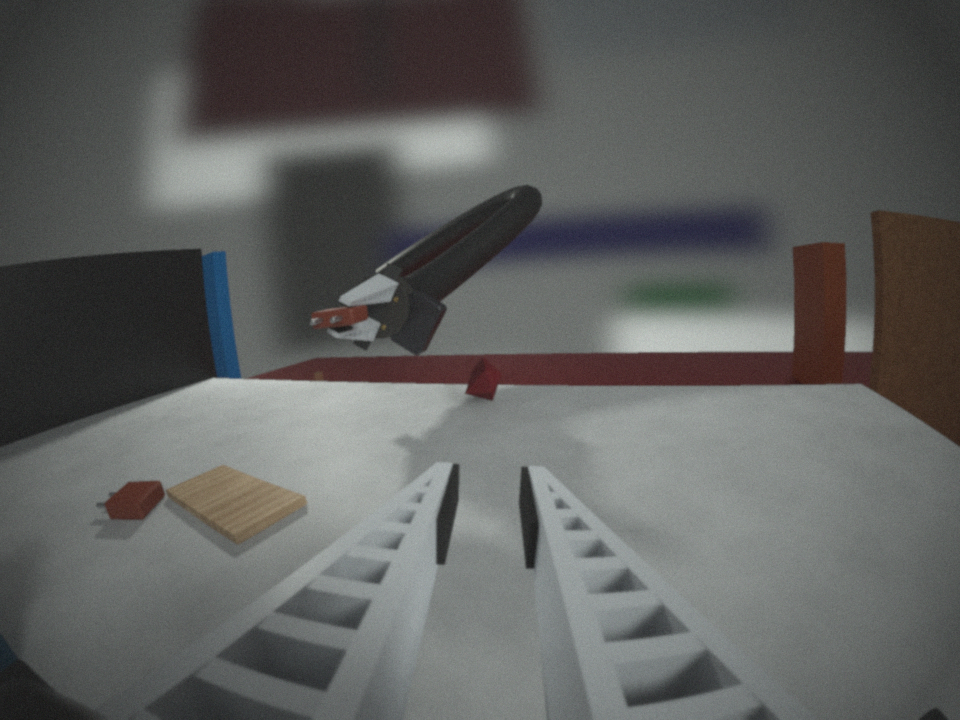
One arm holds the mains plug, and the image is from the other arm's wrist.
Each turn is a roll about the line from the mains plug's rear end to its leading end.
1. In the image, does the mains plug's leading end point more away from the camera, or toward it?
toward
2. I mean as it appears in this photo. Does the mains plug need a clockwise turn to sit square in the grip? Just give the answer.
yes
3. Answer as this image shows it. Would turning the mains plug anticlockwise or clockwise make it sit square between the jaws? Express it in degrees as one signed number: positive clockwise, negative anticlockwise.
+31
